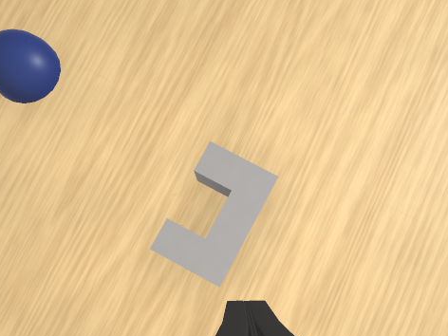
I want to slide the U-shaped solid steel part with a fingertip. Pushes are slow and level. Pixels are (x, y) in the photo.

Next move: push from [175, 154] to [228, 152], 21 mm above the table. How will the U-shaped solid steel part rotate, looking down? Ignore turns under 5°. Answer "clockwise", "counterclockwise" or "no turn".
clockwise
